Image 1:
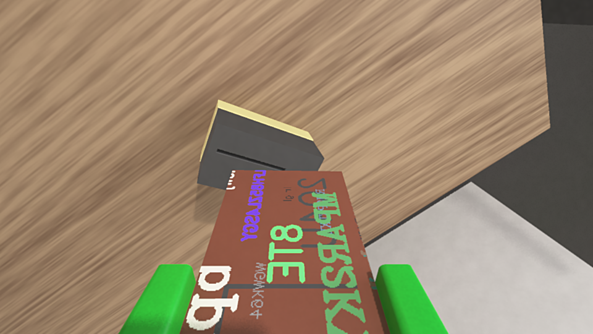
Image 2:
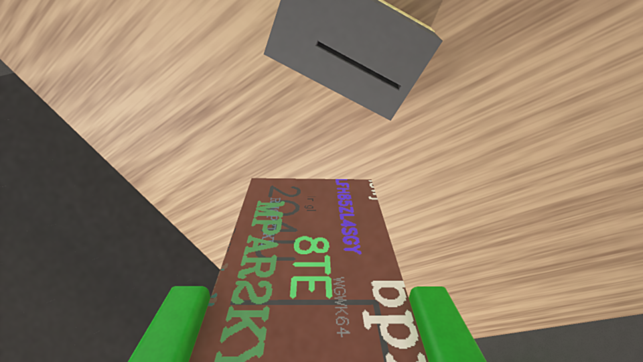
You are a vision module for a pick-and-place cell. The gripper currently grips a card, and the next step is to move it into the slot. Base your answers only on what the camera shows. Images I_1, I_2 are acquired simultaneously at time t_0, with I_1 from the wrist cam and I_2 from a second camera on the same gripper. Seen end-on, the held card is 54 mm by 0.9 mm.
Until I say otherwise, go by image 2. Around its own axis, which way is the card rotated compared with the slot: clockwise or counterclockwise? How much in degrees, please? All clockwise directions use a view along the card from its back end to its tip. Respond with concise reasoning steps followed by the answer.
Across its tip, its midline runs from [254, 178] to [368, 179]
Matched to the slot, that would run from [257, 158] to [361, 198]
So it's rolled about 23° counterclockwise
Answer: counterclockwise, 23°
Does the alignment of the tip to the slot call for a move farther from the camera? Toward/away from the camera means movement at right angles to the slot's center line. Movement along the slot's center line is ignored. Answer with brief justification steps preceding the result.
Image 2: tip at [311, 179], slot at [359, 65]
Image 1: tip at [287, 171], slot at [252, 160]
Let g be the gap along the axis, d the offset away from image 2's camera, and s the offset to the right in image 2
s ≈ -3.8 mm
In image 2 it looks 51.0 mm out along the axis: 0.22 g + 0.97 d + 0.04 s = 51.0
In image 1 it looks 7.9 mm out along the axis: 0.47 g - 0.83 d - 0.31 s = 7.9
Solving: g = 76.7 mm, d = 35.3 mm
Answer: no
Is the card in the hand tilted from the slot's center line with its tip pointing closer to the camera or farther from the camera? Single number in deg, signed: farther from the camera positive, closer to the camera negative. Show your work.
If it were straight, the card would be seen about 35° from end-on
It's seen about 31° from end-on
Its back end leans 35 - 31 = 4° closer to the camera, so its tip points farther from the camera
Answer: 4
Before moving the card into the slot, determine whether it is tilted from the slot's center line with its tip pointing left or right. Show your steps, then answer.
Tip at [311, 179]
50 mm back along its center line: [310, 262]
If it were straight, that would be at [280, 264]
The difference has a component of 28.1 px right
At about 3.19 px/mm, that's 28.1 / 3.19 = 8.8 mm
Its back end leans asin(8.8 / 50) = 10° that way, so its tip points left
Answer: left
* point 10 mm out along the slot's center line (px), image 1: [253, 167]
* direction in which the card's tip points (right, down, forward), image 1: [-0.02, -0.53, 0.85]
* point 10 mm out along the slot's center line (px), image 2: [357, 69]
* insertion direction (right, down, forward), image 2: [0.17, -0.55, 0.82]
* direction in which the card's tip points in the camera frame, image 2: [-0.02, -0.53, 0.85]
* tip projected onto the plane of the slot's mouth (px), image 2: [334, 117]
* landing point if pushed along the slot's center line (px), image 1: [267, 119]
